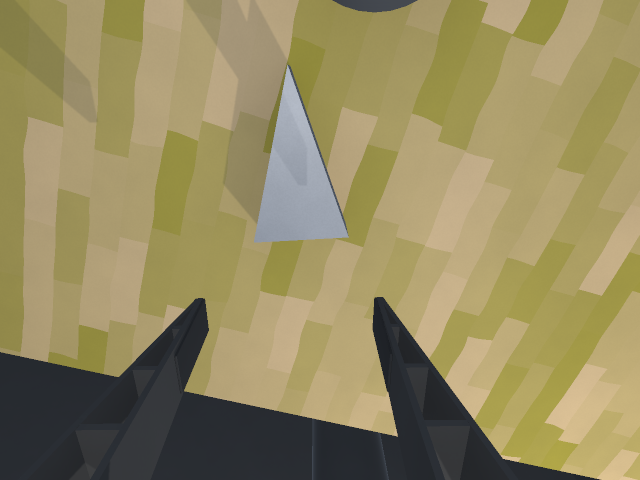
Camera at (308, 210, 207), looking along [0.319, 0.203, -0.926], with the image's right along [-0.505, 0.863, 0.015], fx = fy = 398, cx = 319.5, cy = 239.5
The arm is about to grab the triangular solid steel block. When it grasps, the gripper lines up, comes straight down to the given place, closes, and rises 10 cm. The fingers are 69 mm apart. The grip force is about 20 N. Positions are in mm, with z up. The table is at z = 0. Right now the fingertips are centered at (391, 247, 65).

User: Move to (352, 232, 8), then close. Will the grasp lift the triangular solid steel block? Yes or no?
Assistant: Yes

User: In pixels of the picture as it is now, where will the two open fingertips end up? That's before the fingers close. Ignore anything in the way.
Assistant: (239, 181) and (374, 181)

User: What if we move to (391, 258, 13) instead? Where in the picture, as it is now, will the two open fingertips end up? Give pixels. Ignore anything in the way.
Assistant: (249, 268) and (377, 268)

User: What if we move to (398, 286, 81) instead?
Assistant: (278, 389) and (448, 387)

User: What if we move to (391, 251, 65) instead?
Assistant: (214, 317) and (379, 316)

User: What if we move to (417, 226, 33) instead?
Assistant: (162, 298) and (301, 297)
